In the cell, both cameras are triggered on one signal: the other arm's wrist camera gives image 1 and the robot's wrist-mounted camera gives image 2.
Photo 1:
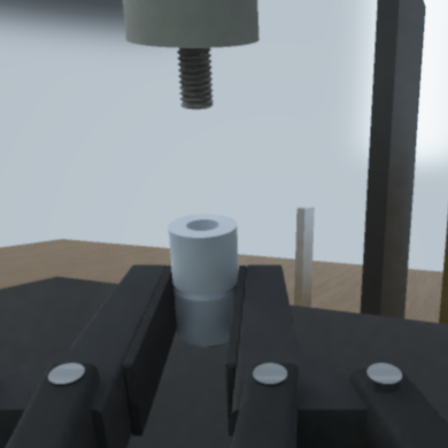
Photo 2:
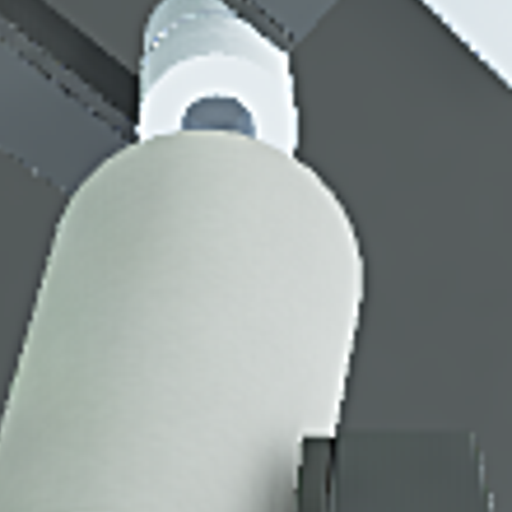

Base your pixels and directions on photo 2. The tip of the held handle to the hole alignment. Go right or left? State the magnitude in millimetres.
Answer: Right, 0.2 mm

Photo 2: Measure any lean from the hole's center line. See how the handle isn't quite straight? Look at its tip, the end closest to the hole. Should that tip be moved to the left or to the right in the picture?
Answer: Left

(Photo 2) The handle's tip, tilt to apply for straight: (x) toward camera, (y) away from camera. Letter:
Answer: x

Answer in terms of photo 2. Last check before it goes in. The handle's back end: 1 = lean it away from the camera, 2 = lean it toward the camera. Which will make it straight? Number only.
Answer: 1

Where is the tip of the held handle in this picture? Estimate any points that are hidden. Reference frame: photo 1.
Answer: (197, 105)

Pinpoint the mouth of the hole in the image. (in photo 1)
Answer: (202, 225)

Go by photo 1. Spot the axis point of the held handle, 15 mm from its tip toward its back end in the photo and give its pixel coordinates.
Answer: (192, 12)

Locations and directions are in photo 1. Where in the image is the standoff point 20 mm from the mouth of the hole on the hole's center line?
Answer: (196, 120)

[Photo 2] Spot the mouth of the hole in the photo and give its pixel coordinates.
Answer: (217, 130)

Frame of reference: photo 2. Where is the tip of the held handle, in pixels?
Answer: (218, 230)

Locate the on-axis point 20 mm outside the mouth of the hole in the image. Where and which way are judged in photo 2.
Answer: (220, 215)

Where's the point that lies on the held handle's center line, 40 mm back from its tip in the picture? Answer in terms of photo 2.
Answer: (165, 449)

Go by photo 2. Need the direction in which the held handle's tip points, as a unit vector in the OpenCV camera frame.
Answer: [0.01, -0.40, 0.91]

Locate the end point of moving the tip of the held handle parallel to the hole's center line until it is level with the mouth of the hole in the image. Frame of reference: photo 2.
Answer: (215, 132)

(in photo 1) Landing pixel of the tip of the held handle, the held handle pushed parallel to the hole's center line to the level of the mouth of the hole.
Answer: (204, 225)
